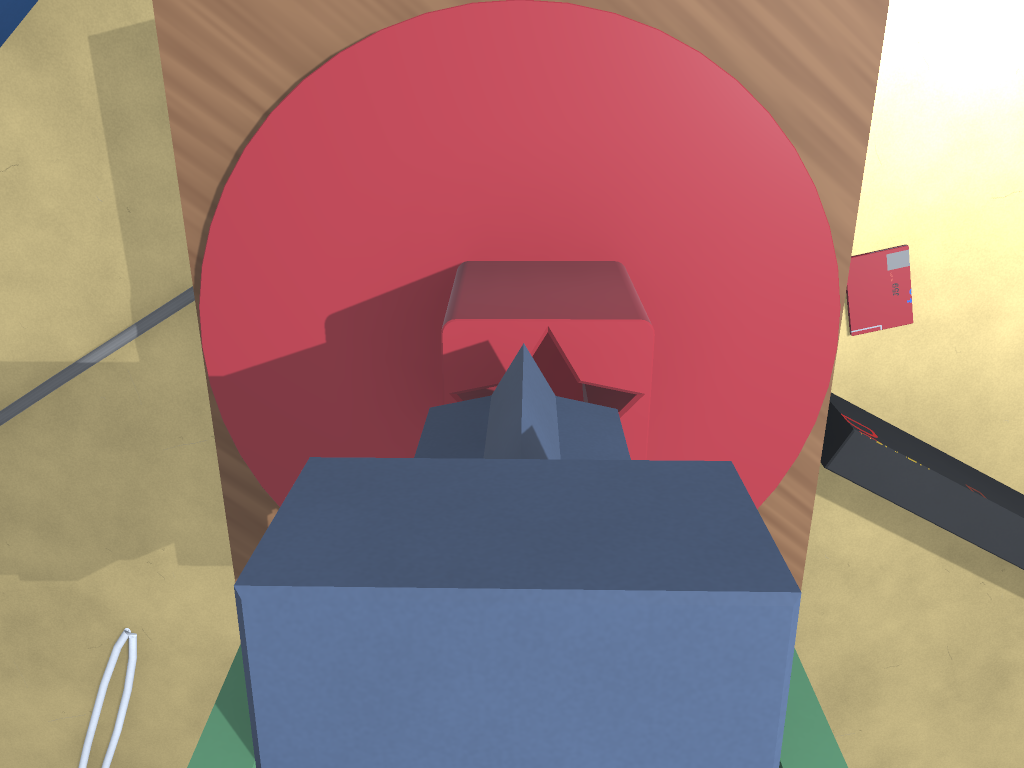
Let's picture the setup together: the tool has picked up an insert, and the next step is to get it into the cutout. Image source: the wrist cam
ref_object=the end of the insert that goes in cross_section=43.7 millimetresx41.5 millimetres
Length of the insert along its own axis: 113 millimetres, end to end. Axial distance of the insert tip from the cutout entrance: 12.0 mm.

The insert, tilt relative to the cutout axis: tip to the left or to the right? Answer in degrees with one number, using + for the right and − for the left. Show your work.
Tip at [523, 434]
50 mm back along its center line: [521, 540]
If it were straight, that would be at [524, 551]
The difference has a component of 3.2 px to the left
At about 5.49 px/mm, that's 3.2 / 5.49 = 0.6 mm
Its rear end leans asin(0.6 / 50) = 1° that way, so its tip points to the right
Answer: 1
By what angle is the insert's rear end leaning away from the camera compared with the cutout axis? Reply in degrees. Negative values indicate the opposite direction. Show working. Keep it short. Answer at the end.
If it were straight, the insert would be seen about 25° from end-on
It's seen about 23° from end-on
Its rear end leans 25 - 23 = 2° nearer to the camera, so its tip points further from the camera
Answer: -2
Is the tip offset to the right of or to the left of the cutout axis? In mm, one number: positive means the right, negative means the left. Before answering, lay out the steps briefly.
Tip at [523, 434], cutout at [546, 422]
Gap along the axis ≈ 12.0 mm
Pushed straight in, it lands at [523, 414]
Its miss has a component of 23.0 px to the left
Scale that way ≈ 4.0 px/mm
Offset = 23.0 / 4.0 = 5.8 mm
Answer: -5.8
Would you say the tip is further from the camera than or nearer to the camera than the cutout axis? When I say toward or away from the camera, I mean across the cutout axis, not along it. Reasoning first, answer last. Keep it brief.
Tip at [523, 434], cutout at [546, 422]
Gap along the axis ≈ 12.0 mm
Pushed straight in, it lands at [523, 414]
Its miss has a component of 9.7 px nearer to the camera
Scale that way ≈ 3.65 px/mm
Offset = 9.7 / 3.65 = 2.7 mm
Answer: nearer
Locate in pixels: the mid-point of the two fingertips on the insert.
[516, 679]
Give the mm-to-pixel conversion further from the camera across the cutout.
3.6
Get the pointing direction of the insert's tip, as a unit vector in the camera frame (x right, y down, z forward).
[0.02, -0.33, 0.94]
